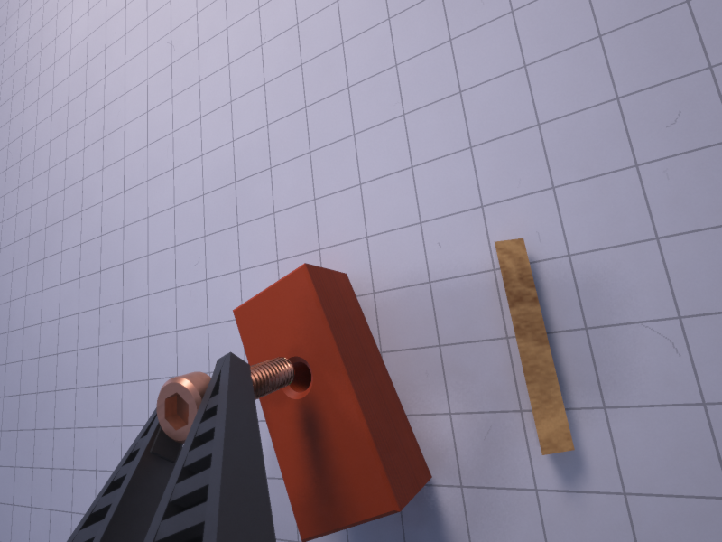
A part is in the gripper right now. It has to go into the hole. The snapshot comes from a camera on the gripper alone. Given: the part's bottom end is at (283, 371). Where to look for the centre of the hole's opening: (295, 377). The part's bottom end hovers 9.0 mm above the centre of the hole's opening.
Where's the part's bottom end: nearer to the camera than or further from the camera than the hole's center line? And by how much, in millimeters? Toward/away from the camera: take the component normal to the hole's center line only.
nearer, 2.0 mm
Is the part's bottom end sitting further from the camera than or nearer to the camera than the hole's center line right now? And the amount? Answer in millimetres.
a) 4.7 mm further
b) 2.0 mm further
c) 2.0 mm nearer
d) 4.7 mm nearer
c
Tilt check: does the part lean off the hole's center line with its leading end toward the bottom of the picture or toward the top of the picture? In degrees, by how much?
up, 8°
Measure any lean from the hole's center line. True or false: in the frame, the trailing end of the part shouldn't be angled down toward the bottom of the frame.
True
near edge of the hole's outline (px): (308, 375)
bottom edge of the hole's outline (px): (297, 393)
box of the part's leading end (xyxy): [271, 356, 295, 386]
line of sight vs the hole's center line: 37°
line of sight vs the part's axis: 38°
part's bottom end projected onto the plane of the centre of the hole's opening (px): (299, 368)
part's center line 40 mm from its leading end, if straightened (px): (176, 387)
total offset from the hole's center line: 3.4 mm
